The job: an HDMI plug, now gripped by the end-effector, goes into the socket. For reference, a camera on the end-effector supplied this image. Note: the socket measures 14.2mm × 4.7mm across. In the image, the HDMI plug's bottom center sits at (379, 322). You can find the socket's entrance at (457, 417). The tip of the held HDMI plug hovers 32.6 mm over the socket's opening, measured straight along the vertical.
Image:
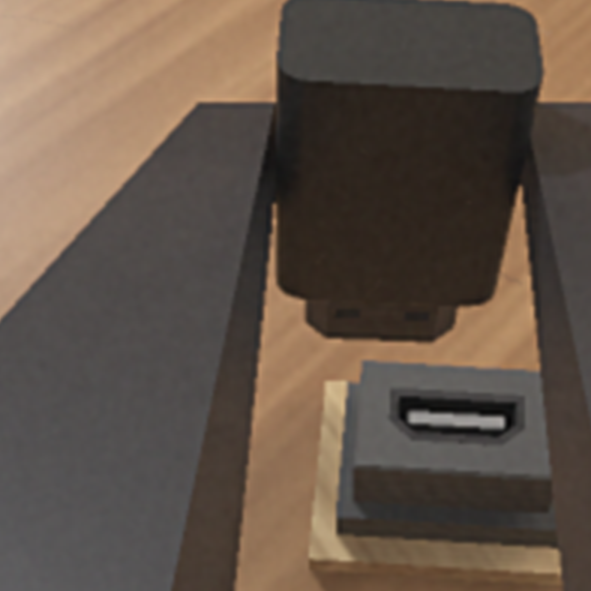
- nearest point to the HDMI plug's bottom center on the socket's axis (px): (480, 264)
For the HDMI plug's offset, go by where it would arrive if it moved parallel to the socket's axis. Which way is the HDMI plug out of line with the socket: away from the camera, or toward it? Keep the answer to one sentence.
It is out of line toward the camera.
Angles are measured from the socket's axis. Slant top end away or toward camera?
toward
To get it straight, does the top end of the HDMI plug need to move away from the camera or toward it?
Toward
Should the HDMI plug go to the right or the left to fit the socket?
It should go to the right.
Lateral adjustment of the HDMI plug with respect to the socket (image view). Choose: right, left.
Right
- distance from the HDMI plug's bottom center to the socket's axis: 12 mm
